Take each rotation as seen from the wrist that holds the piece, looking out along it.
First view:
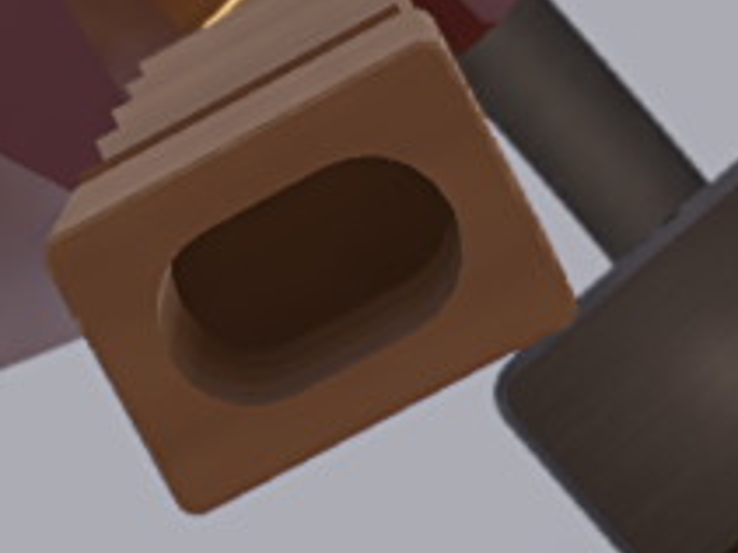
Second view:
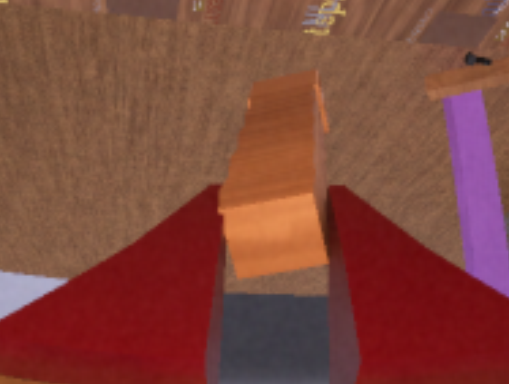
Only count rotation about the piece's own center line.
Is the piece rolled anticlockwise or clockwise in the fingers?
Anticlockwise

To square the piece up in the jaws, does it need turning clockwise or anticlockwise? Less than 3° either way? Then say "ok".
Clockwise

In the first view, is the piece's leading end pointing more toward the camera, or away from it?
Toward
